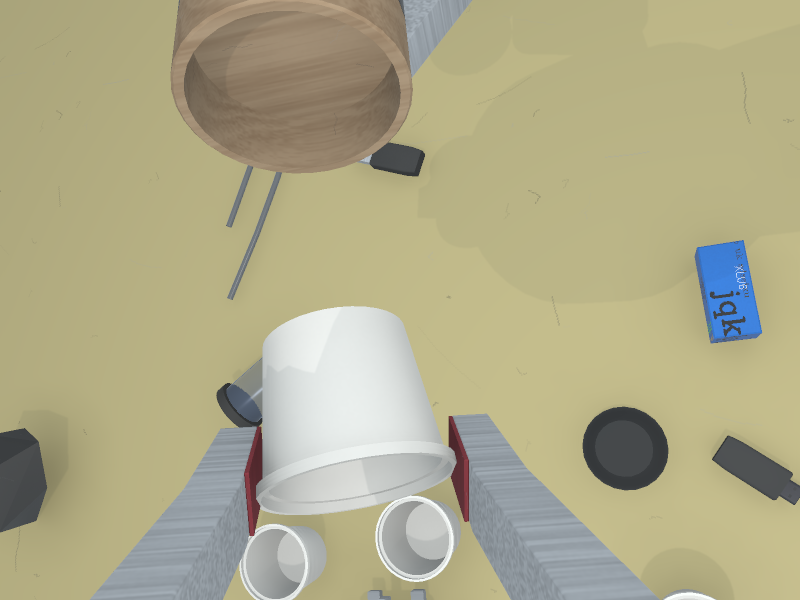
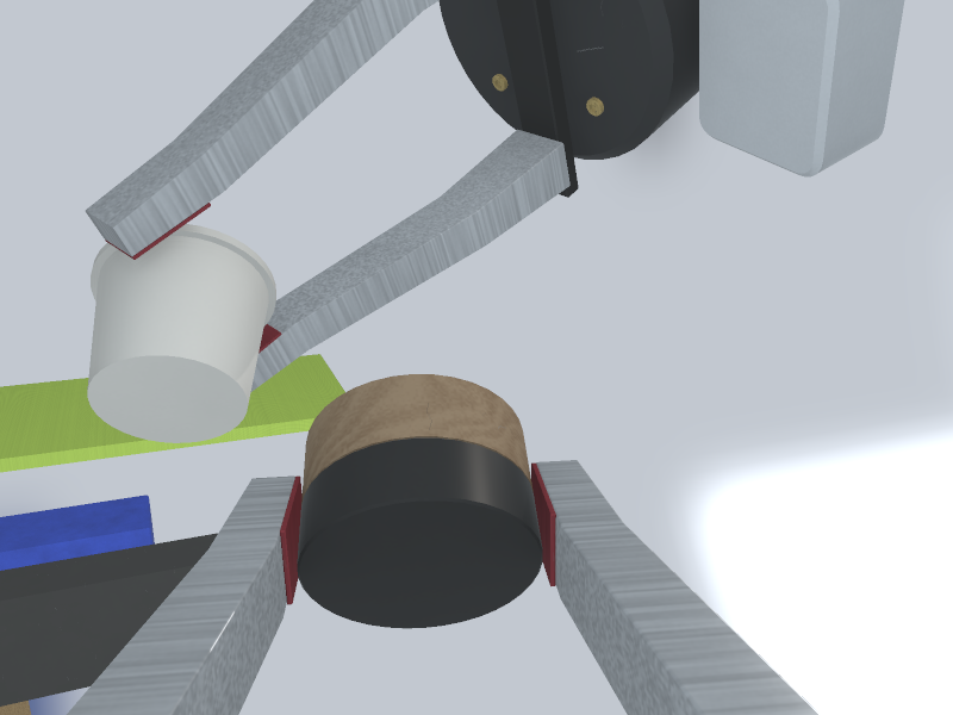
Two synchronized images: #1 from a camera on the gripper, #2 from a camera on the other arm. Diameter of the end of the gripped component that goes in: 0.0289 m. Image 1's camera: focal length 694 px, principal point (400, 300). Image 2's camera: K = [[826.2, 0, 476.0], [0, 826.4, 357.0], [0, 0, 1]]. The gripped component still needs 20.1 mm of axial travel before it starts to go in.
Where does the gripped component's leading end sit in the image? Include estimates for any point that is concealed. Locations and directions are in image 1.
(334, 341)
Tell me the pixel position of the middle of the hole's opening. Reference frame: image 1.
(294, 99)
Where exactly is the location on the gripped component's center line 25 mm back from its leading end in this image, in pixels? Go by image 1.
(354, 461)
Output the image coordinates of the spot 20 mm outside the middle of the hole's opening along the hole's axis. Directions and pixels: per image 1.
(294, 204)
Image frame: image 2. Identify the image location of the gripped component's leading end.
(169, 402)
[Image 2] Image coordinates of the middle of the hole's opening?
(416, 447)
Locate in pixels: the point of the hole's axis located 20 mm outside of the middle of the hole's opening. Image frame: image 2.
(412, 364)
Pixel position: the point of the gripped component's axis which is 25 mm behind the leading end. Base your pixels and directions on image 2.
(184, 304)
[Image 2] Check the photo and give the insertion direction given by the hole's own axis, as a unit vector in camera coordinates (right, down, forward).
[0.09, 0.71, -0.70]
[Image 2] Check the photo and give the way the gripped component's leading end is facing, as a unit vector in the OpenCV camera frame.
[0.10, 0.79, -0.61]
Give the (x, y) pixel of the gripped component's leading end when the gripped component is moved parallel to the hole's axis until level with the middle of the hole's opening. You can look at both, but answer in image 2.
(149, 488)
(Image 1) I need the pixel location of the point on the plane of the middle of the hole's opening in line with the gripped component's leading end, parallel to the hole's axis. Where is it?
(332, 256)
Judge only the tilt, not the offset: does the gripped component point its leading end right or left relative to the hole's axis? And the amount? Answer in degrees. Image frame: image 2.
right, 2 degrees
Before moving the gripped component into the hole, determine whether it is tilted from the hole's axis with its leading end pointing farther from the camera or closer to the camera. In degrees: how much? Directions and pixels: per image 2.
farther, 6 degrees
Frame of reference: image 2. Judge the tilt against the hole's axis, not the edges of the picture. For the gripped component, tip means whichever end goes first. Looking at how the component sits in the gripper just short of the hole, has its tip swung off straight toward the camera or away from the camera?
Its tip has swung 6° away from the camera.
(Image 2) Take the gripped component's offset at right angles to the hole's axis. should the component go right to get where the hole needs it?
yes
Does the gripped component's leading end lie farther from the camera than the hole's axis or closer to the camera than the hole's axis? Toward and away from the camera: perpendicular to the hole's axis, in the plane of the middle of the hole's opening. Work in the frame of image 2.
farther
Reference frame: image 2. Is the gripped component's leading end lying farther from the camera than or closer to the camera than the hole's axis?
farther
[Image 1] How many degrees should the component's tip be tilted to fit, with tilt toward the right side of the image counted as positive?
7°
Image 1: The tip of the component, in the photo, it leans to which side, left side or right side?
left
